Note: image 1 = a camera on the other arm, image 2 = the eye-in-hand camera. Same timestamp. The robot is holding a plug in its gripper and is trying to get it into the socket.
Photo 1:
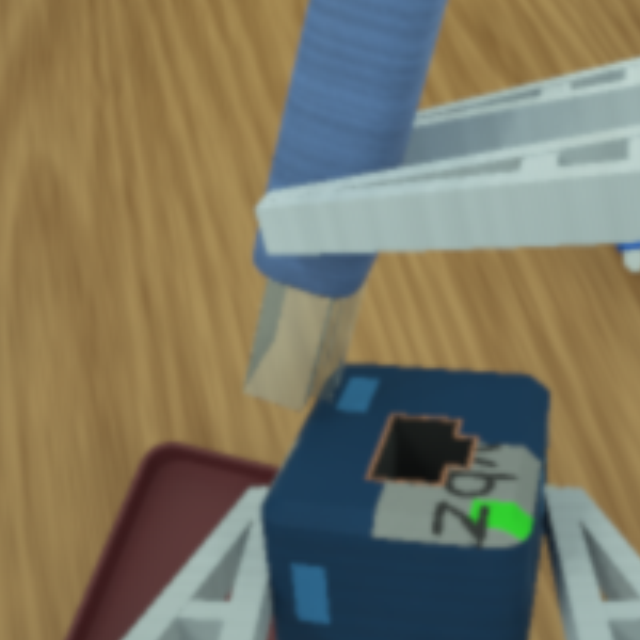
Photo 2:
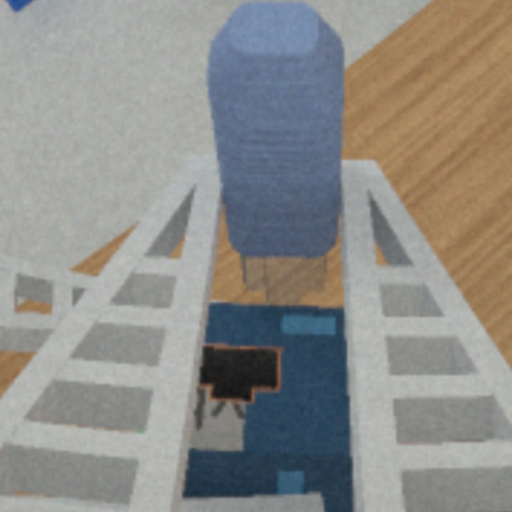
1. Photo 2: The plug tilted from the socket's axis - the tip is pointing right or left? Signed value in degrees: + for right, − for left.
2.9
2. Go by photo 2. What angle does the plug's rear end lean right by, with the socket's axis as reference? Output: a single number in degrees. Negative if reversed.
-2.9
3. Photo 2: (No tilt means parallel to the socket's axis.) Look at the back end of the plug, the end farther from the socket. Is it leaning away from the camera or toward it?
Toward it
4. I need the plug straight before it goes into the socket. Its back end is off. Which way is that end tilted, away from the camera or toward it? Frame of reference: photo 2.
Toward the camera.
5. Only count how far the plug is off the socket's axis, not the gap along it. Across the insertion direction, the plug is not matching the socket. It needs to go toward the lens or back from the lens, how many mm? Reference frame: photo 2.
Toward the lens, 15 mm.
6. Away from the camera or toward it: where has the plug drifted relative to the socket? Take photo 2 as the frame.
Away from it
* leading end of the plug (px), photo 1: [287, 375]
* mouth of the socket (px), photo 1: [415, 448]
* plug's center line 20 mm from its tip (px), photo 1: [325, 217]
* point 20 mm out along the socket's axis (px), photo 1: [411, 271]
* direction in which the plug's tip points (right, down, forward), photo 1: [-0.25, 0.89, 0.38]
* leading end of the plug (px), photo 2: [285, 272]
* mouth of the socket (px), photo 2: [233, 367]
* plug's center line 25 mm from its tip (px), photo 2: [281, 183]
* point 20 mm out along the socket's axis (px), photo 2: [233, 271]
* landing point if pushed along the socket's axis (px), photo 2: [284, 288]
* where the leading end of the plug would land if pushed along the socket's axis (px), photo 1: [289, 404]
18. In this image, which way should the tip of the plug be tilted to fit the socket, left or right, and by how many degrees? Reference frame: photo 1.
Right, 15.0 degrees
